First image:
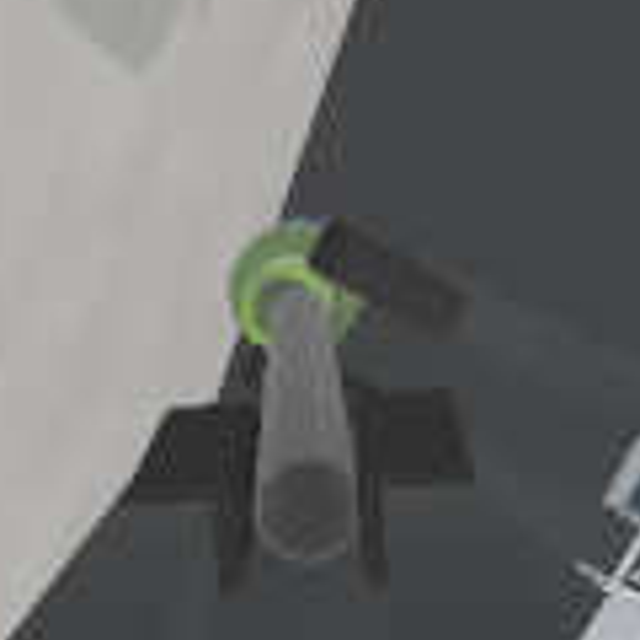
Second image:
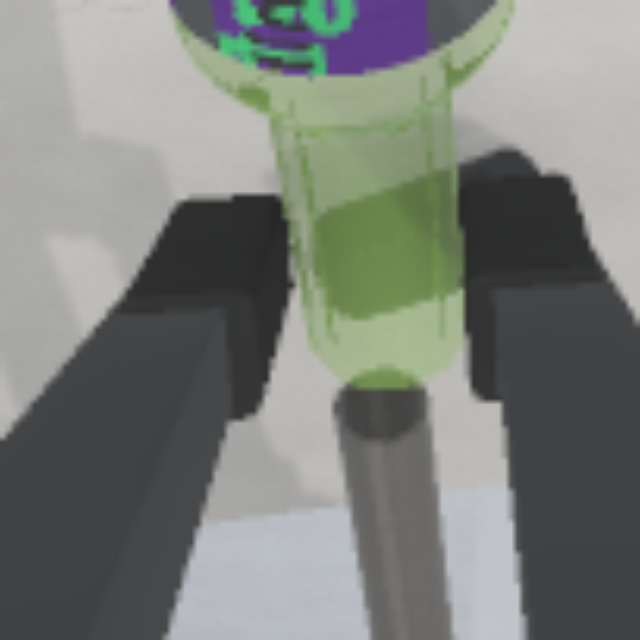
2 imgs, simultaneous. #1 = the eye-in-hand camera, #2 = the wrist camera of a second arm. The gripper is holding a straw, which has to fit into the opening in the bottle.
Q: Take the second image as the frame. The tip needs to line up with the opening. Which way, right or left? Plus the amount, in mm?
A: right, 1.6 mm
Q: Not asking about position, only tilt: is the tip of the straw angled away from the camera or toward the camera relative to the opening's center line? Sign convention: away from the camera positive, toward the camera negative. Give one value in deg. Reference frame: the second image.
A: 3
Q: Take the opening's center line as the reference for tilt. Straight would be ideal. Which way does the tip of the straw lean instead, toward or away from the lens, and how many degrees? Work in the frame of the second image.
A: Away from the lens, 3°
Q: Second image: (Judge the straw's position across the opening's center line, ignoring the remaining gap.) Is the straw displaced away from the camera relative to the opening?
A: No
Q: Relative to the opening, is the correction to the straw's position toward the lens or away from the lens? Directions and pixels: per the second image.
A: Away from the lens
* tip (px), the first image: [298, 314]
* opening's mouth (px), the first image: [283, 309]
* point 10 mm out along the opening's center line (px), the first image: [280, 314]
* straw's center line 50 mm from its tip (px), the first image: [300, 358]
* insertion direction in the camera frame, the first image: [0.04, -0.13, 0.99]
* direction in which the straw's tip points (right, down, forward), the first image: [-0.01, -0.16, 0.99]
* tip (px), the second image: [381, 406]
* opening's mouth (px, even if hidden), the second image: [387, 324]
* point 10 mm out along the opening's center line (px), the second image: [395, 387]
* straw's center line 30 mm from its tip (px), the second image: [404, 582]
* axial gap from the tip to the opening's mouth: 9.2 mm
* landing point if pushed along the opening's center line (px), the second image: [372, 347]
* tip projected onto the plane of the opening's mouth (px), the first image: [300, 309]
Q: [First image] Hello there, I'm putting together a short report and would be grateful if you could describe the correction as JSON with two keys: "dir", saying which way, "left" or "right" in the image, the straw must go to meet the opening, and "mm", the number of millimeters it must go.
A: {"dir": "left", "mm": 2.8}
